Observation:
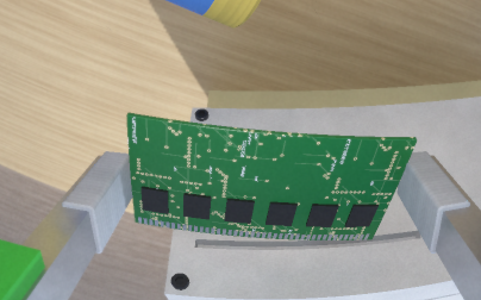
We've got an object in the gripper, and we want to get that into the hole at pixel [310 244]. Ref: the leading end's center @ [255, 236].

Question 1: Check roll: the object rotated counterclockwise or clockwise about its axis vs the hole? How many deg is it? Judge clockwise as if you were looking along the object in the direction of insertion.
0°

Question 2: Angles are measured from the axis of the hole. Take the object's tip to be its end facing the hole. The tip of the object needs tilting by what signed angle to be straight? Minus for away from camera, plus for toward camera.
-12°

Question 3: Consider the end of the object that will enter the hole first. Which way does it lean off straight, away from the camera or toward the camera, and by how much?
Toward the camera, 12°

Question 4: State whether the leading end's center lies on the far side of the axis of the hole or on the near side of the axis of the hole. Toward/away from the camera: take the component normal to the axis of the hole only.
Near side

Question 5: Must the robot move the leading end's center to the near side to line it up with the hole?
No
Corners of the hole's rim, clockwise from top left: [195, 238], [419, 230], [421, 238], [194, 247]
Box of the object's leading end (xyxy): [140, 220, 366, 240]
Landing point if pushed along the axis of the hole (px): [256, 250]
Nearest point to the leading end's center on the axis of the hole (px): [313, 230]
